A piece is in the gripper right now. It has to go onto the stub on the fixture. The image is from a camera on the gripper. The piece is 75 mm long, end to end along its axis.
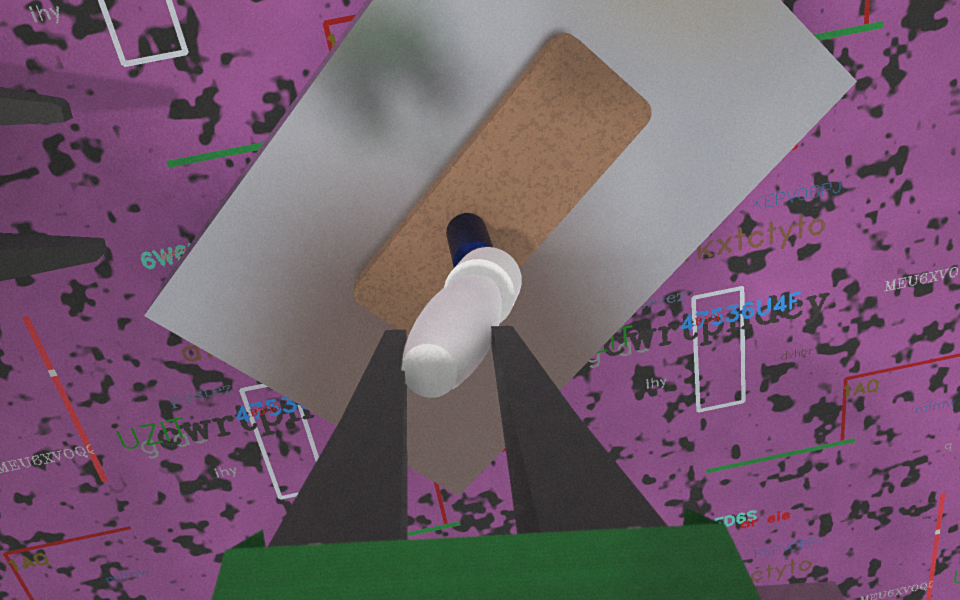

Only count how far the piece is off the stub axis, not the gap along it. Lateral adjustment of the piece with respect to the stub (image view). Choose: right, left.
Left

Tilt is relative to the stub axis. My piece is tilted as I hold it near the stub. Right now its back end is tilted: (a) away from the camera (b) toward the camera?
b

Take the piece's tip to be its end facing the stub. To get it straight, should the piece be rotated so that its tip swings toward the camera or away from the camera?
Toward the camera

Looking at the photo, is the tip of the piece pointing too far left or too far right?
It's pointing too far right.

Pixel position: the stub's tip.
(475, 264)

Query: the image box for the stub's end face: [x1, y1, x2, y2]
[459, 249, 491, 279]

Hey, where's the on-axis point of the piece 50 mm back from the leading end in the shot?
(454, 332)

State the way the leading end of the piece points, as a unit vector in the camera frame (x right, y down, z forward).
[0.16, -0.24, 0.96]

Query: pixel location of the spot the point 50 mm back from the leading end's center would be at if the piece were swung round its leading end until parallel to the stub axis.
(519, 378)

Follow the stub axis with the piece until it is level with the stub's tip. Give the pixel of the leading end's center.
(483, 263)
